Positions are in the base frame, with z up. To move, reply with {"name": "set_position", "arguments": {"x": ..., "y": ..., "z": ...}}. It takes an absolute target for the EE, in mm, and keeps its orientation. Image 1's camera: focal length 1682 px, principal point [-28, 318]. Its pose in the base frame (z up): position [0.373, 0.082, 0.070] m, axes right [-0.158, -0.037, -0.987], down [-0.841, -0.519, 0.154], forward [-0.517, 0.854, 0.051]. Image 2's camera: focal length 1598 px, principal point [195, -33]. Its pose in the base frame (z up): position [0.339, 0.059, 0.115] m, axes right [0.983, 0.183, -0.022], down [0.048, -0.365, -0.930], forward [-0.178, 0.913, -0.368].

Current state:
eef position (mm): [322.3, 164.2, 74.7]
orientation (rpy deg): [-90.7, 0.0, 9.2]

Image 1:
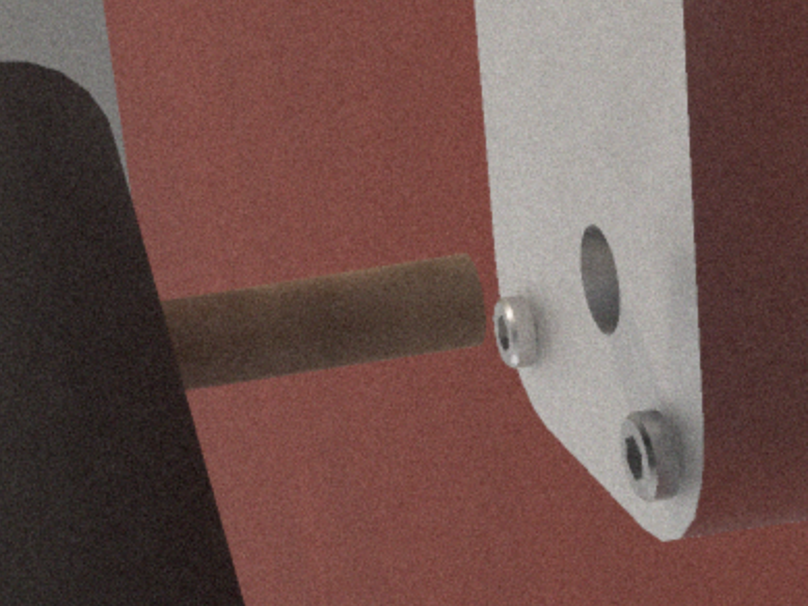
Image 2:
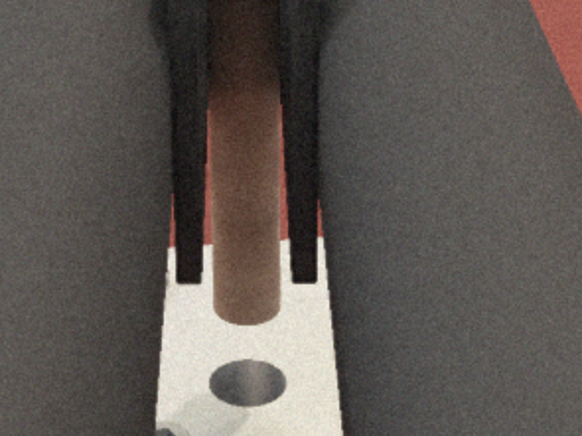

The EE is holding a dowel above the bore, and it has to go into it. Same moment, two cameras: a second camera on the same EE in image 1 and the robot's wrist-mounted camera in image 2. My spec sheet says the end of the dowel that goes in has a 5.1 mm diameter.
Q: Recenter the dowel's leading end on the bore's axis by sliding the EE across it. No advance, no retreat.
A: {"name": "set_position", "arguments": {"x": 322.3, "y": 164.2, "z": 74.7}}
